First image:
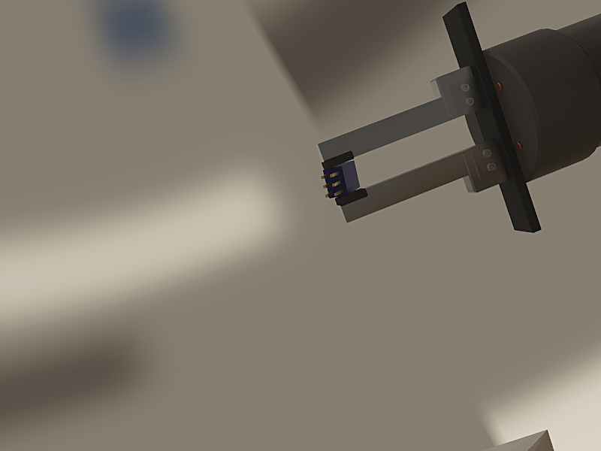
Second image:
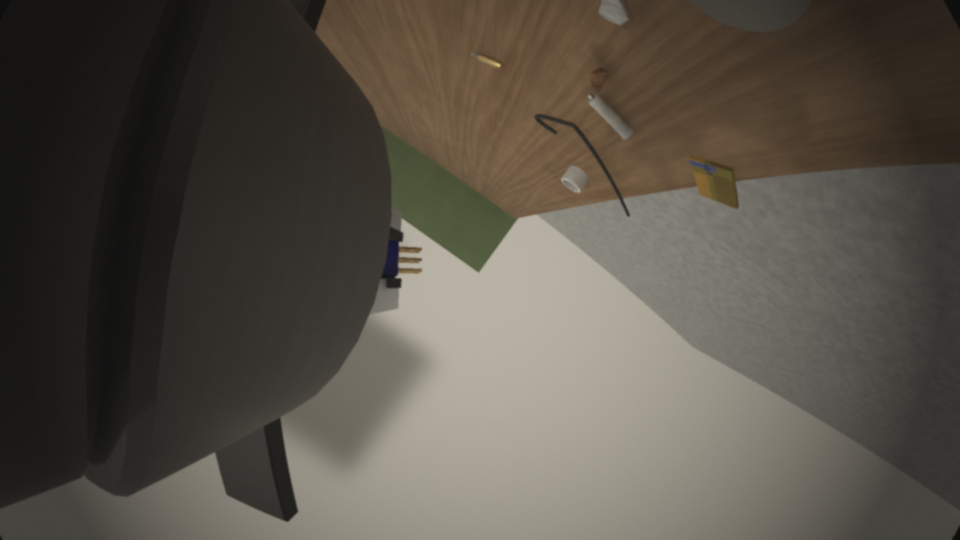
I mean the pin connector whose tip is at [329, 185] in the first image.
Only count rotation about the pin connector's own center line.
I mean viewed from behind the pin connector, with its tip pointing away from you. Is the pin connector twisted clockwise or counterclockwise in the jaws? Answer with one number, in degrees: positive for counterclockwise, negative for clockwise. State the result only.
7.7
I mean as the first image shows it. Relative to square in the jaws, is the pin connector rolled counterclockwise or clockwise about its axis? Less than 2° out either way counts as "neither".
clockwise
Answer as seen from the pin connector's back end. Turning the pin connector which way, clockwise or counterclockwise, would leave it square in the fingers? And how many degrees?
7.7° clockwise
